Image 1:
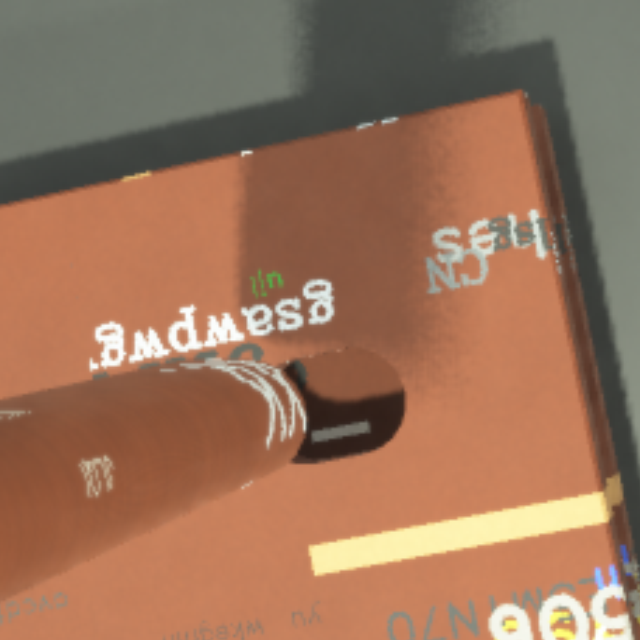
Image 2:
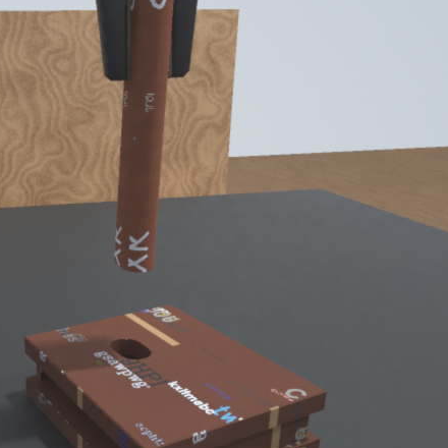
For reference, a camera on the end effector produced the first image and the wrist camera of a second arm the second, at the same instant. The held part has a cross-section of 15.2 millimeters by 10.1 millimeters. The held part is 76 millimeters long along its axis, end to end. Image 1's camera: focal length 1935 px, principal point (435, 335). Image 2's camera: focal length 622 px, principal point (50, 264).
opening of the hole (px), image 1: (328, 406)
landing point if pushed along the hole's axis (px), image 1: (302, 398)

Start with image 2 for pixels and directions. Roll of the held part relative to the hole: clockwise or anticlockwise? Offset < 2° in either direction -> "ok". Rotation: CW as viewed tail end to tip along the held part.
clockwise

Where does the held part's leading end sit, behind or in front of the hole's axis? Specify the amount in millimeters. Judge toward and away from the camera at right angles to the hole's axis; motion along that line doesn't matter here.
in front, 3 mm

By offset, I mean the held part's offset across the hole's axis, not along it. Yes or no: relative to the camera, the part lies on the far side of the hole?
No

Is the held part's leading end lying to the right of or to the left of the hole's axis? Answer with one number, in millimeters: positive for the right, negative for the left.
0
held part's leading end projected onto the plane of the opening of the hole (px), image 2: (131, 352)
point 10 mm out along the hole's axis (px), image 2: (131, 320)
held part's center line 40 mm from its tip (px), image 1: (42, 478)

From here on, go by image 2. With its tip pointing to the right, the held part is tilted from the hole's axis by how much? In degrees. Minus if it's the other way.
-2

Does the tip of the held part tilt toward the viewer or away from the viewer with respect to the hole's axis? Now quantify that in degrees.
0°

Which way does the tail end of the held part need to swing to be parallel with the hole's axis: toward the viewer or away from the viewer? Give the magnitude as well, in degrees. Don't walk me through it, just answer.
0°

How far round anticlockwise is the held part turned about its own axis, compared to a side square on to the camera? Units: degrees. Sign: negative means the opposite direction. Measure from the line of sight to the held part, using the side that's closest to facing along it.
+23
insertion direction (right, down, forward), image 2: [0.02, 0.95, 0.32]
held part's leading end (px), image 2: (133, 264)
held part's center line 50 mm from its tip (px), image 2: (144, 97)
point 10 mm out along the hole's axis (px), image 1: (305, 412)
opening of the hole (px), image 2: (130, 348)
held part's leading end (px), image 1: (220, 418)
